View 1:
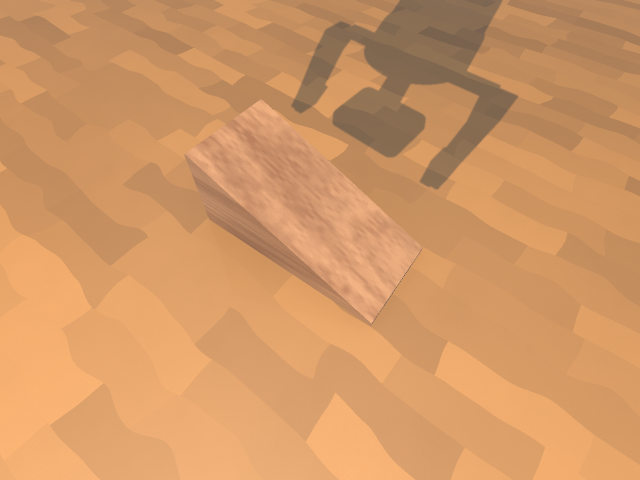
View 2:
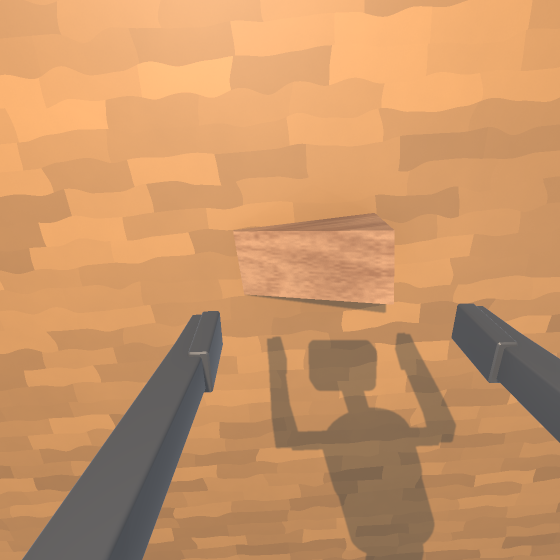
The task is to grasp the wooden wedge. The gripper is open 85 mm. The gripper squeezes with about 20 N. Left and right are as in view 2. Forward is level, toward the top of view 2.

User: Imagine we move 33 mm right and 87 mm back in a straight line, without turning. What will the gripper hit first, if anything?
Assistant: Nothing
